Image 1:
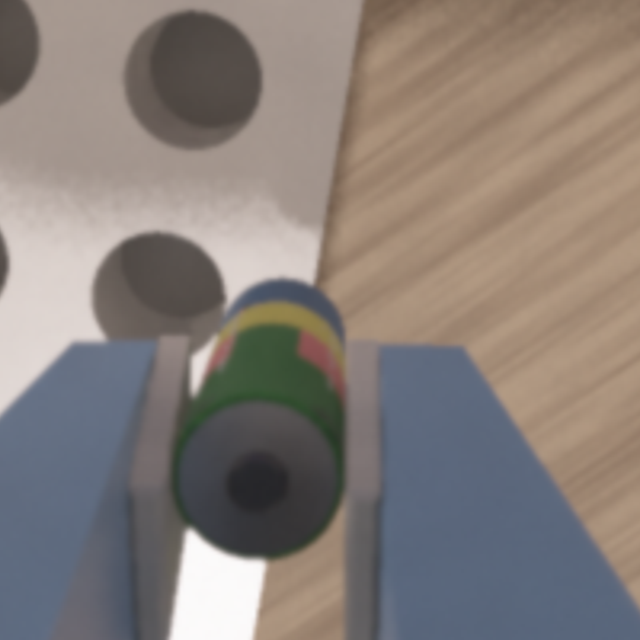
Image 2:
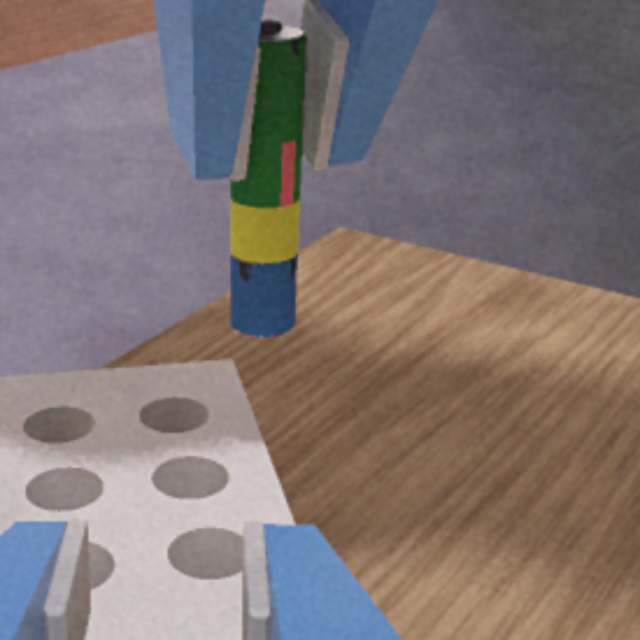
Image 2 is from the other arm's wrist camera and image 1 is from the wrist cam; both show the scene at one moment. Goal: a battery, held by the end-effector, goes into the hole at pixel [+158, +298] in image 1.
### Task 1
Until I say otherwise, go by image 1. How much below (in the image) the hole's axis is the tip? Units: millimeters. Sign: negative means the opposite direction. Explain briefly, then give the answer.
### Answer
Tip at x=282, y=338, hole at x=158, y=298
Gap along the axis ≈ 25.8 mm
Pushed straight in, it lands at x=292, y=283
Its miss has a component of 14.7 px up in the image
Scale that way ≈ 10.06 px/mm
Offset = 14.7 / 10.06 = 1.5 mm
Answer: -1.5
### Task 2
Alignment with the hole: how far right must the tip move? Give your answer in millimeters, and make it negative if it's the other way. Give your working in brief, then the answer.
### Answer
Tip at x=282, y=338, hole at x=158, y=298
Gap along the axis ≈ 25.8 mm
Pushed straight in, it lands at x=292, y=283
Its miss has a component of 134.1 px right
Scale that way ≈ 10.22 px/mm
Offset = 134.1 / 10.22 = 13.1 mm
Answer: -13.1
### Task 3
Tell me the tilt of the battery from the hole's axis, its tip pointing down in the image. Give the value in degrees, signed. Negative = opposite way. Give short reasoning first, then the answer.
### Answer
Tip at x=282, y=338
30 mm back along its center line: x=267, y=423
If it were straight, that would be at x=266, y=431
The difference has a component of 7.5 px up in the image
At about 14.44 px/mm, that's 7.5 / 14.44 = 0.5 mm
Its rear end leans asin(0.5 / 30) = 1° that way, so its tip points down in the image
Answer: 1
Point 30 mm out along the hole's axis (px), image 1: x=120, y=366
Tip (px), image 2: x=262, y=324
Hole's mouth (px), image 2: x=190, y=477
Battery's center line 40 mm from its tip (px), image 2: x=268, y=62
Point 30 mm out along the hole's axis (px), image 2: x=187, y=316
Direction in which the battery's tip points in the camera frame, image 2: [0.01, 0.83, 0.56]
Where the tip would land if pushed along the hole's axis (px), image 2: x=258, y=459
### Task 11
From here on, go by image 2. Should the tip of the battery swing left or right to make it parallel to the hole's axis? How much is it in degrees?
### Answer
0 deg
